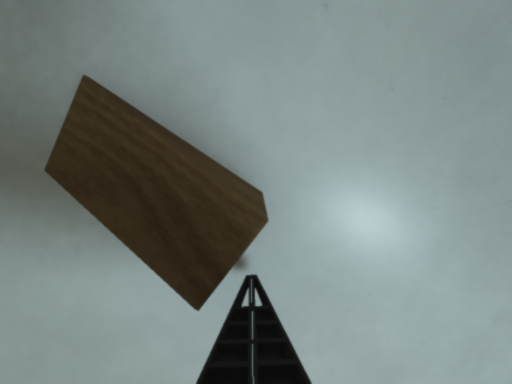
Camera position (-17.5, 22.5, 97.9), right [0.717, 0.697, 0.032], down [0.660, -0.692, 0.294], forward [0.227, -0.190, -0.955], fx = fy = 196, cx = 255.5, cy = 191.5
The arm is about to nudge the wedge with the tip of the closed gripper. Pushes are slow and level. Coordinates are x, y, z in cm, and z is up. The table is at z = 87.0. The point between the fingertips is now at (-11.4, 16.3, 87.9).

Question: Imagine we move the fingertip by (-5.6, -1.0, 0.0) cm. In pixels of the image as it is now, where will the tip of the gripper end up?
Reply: (166, 235)

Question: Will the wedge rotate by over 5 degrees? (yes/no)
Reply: yes

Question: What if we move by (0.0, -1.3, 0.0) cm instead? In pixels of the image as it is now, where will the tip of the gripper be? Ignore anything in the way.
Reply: (237, 292)

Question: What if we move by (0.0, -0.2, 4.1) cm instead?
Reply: (248, 355)

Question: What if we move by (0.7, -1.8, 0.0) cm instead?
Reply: (240, 303)
